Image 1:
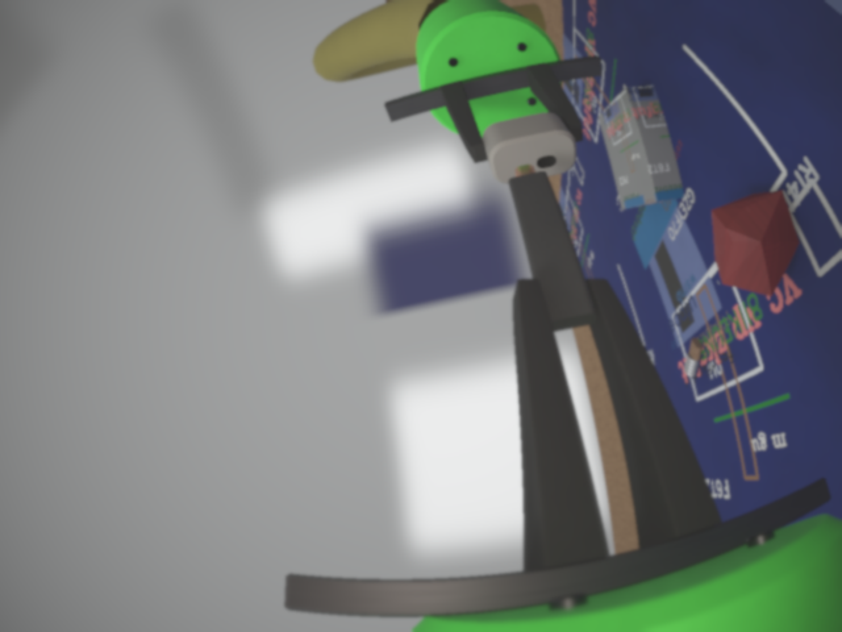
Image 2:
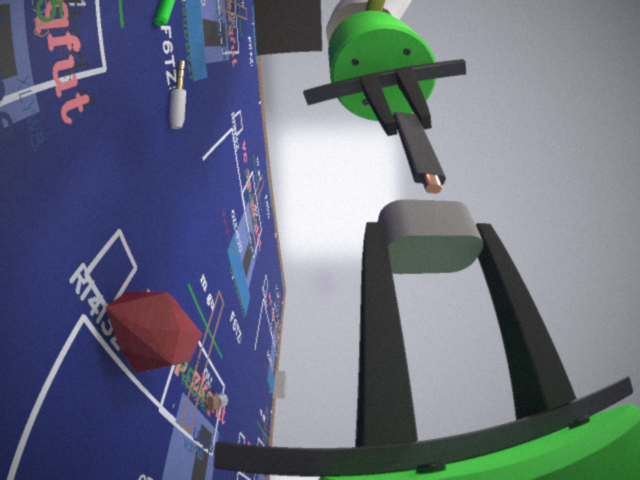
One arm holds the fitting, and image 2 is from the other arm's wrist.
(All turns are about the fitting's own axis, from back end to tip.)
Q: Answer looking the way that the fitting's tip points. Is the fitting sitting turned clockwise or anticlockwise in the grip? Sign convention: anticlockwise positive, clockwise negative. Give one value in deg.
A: 19.4

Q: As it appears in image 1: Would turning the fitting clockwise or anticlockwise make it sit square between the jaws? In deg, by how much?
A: clockwise, 19.4°

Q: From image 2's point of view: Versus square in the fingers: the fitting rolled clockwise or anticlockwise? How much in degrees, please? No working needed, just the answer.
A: clockwise, 19.4°

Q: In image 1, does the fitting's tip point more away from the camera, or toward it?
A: away

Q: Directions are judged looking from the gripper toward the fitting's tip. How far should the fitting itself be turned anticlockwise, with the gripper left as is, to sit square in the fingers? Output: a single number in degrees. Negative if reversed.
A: -19.4
